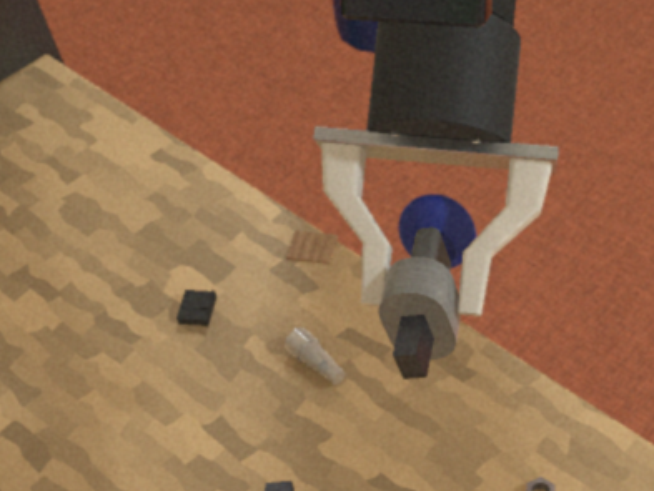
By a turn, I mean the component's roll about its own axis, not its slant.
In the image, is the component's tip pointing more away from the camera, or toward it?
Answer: toward
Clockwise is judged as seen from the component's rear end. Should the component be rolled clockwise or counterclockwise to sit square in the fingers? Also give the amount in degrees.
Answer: counterclockwise, 15°
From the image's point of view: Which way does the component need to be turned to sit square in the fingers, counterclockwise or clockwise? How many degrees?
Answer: clockwise, 15°
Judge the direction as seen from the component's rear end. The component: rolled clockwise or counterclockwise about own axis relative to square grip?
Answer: clockwise
